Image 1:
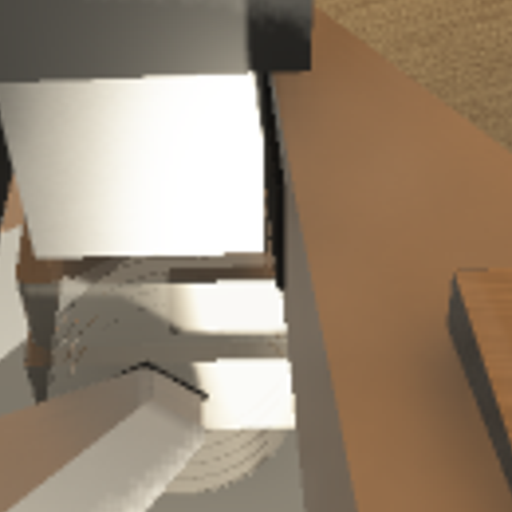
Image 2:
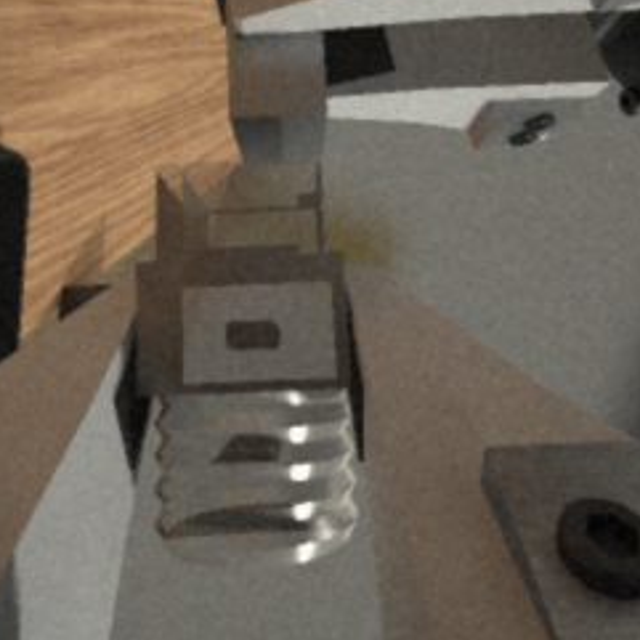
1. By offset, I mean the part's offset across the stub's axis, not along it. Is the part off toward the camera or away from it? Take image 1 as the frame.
away
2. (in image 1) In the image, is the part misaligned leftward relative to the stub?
No
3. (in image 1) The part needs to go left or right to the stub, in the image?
Left
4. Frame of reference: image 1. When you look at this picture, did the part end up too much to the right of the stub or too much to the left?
right
